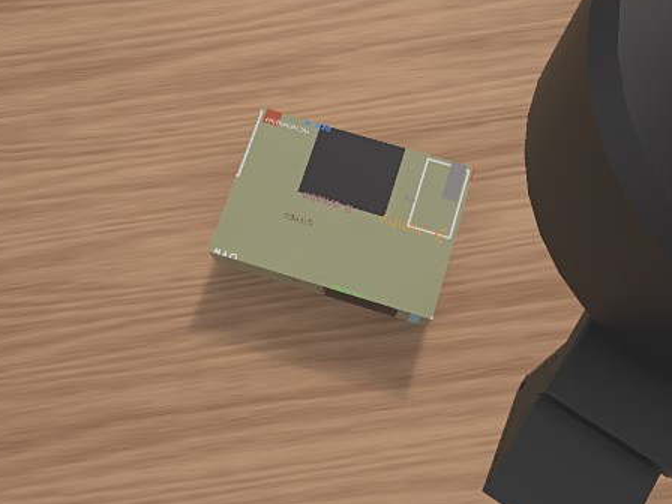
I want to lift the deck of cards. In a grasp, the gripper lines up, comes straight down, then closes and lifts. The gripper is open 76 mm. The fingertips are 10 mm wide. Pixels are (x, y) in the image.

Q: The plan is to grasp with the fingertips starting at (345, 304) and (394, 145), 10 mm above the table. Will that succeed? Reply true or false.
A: true
